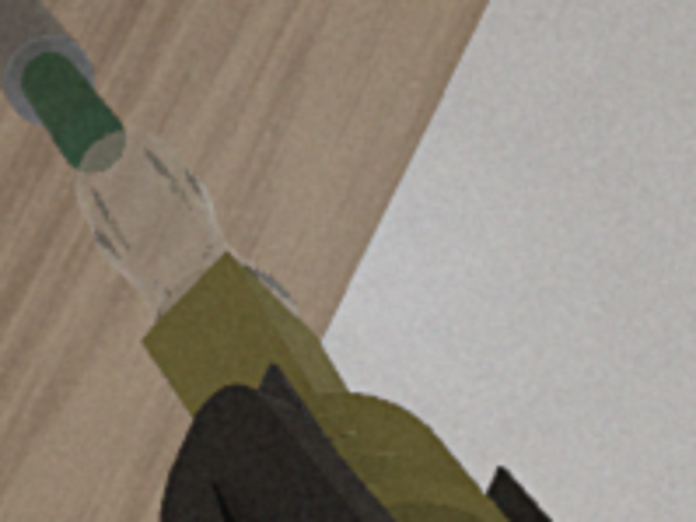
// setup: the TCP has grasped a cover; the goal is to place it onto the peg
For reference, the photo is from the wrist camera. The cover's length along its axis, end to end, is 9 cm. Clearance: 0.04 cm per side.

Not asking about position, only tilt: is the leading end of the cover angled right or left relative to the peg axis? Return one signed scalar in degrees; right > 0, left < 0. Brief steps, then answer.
Leading end at (130, 185)
50 mm back along its center line: (245, 364)
If it were straight, that would be at (263, 365)
The difference has a component of 18.4 px left
At about 9.05 px/mm, that's 18.4 / 9.05 = 2.0 mm
Its rear end leans asin(2.0 / 50) = 2° that way, so its leading end points right
=> 2
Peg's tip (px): (92, 140)
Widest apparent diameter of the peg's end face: 68 px
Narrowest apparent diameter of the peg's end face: 66 px
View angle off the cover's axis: 25 degrees
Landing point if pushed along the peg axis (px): (102, 147)
